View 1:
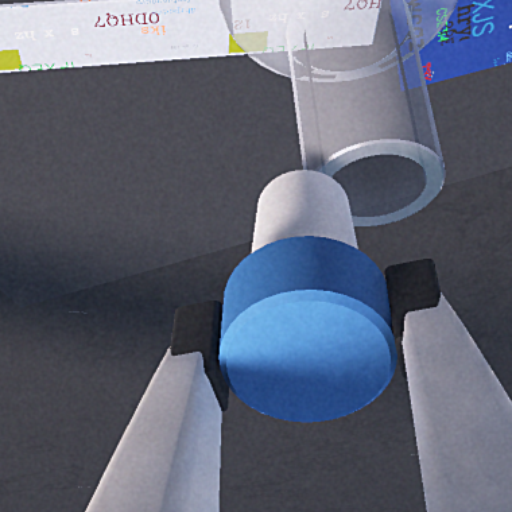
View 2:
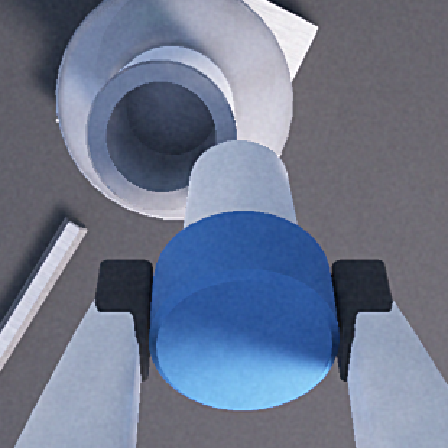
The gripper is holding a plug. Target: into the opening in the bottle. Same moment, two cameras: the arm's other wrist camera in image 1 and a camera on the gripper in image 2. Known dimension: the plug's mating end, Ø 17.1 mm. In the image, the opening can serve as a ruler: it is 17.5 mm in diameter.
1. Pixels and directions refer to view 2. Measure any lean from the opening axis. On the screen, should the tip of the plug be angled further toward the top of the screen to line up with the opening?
No
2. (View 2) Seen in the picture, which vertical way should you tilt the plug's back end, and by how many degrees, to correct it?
Up, 22°
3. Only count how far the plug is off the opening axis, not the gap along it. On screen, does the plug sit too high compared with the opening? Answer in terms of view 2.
No
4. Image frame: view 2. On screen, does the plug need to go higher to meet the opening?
Yes
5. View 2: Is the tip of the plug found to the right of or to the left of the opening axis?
right
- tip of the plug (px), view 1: (303, 210)
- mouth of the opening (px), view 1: (376, 187)
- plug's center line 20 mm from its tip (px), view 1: (305, 283)
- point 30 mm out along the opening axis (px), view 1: (403, 340)
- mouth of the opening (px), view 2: (161, 137)
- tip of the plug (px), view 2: (238, 182)
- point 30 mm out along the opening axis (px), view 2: (148, 171)
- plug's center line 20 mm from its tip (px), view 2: (241, 261)
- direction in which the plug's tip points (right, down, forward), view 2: [0.00, -0.64, 0.77]
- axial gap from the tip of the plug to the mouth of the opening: 5.9 mm
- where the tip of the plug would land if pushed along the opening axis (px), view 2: (238, 175)
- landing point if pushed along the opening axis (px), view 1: (299, 181)
